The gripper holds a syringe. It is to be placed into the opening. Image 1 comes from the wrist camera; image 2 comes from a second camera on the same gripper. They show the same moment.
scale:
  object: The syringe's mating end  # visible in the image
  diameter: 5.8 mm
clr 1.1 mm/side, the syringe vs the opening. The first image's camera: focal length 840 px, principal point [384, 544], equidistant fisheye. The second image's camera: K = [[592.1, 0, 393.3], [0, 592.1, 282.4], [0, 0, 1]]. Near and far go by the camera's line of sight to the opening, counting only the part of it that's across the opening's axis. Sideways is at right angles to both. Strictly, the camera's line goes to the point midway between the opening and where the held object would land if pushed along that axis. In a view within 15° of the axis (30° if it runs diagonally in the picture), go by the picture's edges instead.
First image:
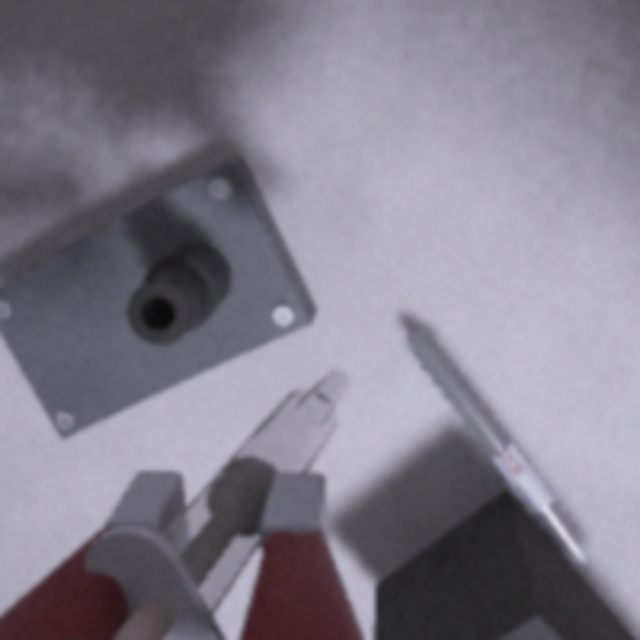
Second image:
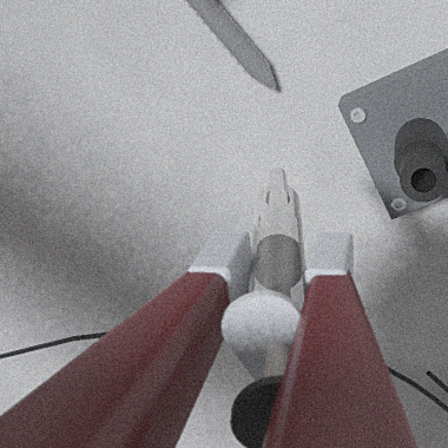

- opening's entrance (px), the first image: [158, 313]
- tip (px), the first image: [337, 380]
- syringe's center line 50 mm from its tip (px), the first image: [247, 495]
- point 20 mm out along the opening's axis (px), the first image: [131, 339]
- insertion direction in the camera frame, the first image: [0.01, -0.50, 0.87]
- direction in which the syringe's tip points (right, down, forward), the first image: [0.20, -0.48, 0.85]
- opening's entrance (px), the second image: [423, 180]
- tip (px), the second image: [277, 175]
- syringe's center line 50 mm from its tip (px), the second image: [278, 261]
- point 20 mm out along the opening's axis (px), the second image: [425, 205]
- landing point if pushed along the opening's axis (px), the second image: [290, 151]
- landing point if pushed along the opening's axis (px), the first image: [344, 349]

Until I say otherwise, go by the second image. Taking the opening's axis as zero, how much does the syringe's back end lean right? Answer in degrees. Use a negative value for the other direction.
10

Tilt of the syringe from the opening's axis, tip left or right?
left

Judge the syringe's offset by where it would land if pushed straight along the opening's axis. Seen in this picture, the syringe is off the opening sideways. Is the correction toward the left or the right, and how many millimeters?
Toward the right, 40.8 mm

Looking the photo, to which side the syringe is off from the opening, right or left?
Left

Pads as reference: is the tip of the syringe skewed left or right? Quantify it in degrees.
left, 11°
